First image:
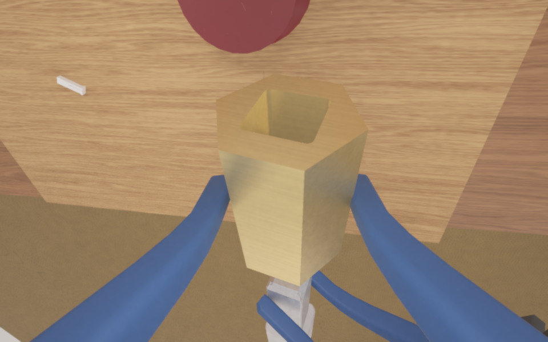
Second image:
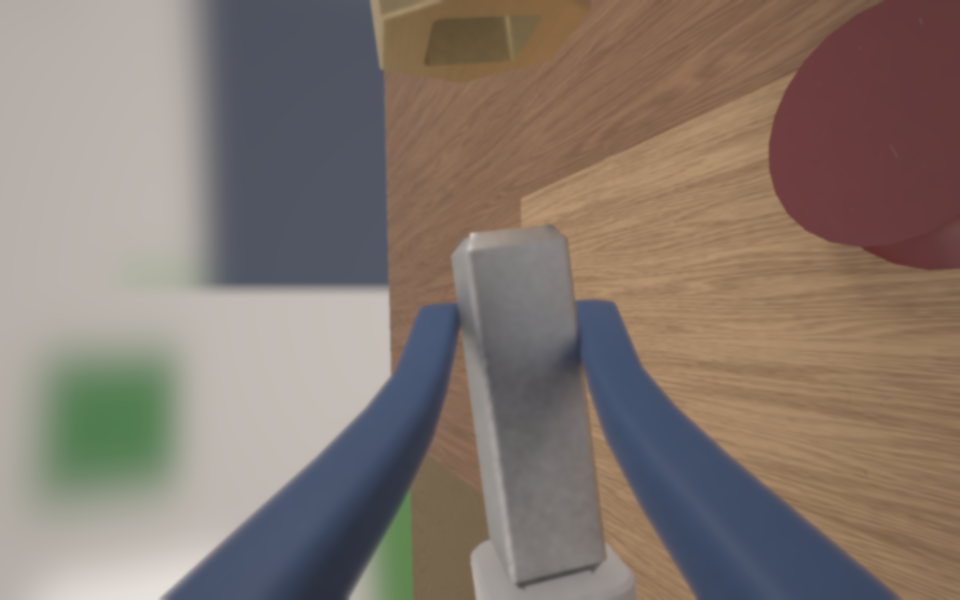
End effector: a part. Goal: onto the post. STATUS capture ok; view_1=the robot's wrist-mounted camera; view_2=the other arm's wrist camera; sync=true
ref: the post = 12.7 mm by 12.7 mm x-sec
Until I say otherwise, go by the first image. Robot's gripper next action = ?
It's lined up and straight, so slide it straight on.
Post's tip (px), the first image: (289, 274)
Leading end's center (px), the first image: (288, 236)
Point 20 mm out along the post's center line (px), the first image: (289, 244)
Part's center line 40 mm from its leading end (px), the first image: (286, 119)
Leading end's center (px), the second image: (479, 42)
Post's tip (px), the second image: (503, 232)
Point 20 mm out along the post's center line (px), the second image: (482, 74)
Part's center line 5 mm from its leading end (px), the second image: (473, 1)
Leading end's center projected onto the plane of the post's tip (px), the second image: (503, 232)
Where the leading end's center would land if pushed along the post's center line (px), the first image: (289, 274)
